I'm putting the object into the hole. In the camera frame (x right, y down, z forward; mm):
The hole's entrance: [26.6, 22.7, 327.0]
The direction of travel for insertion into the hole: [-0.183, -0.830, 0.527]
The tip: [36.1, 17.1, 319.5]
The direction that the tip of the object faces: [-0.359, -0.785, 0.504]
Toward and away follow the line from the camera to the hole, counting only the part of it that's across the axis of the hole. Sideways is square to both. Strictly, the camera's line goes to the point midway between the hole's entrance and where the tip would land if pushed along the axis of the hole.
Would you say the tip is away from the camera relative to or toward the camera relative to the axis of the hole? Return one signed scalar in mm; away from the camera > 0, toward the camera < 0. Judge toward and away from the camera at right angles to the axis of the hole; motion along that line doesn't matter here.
-7.2
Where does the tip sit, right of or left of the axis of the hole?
Right
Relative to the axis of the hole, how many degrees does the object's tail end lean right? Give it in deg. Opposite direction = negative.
10
